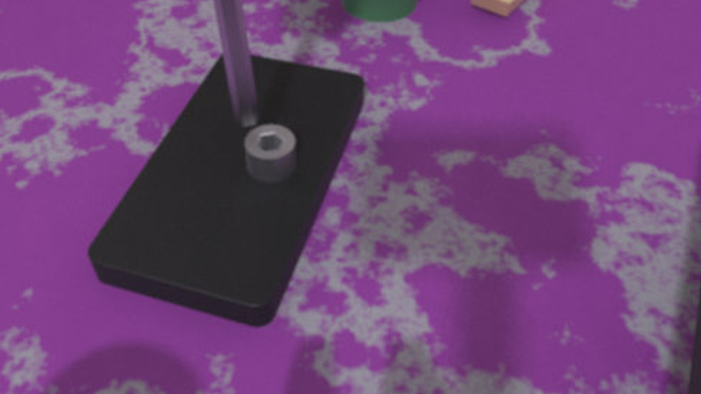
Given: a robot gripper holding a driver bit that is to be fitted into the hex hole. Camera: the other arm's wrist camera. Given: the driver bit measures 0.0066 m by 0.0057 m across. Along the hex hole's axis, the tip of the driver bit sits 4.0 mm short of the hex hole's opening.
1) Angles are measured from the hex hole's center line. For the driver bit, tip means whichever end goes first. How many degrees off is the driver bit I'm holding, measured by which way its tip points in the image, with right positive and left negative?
2.9°
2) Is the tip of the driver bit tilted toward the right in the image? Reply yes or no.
yes
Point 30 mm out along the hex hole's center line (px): x=263, y=48
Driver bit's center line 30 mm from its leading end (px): x=231, y=23
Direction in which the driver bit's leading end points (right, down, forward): [0.08, 0.68, 0.73]
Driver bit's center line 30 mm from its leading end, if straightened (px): x=237, y=23
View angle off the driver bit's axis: 50.5°
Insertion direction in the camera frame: [0.03, 0.67, 0.74]
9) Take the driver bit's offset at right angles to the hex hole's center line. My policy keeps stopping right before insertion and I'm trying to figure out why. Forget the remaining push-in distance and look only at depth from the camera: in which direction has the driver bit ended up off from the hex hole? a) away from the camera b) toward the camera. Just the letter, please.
a
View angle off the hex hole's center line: 47.4°
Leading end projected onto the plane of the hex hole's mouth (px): x=248, y=131
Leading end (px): x=247, y=120
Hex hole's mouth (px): x=269, y=141
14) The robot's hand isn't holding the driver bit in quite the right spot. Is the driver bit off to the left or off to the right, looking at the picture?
It's off to the left.
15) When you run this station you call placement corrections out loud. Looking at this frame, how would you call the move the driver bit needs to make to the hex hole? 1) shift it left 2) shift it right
2
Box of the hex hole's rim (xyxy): [257, 133, 282, 150]
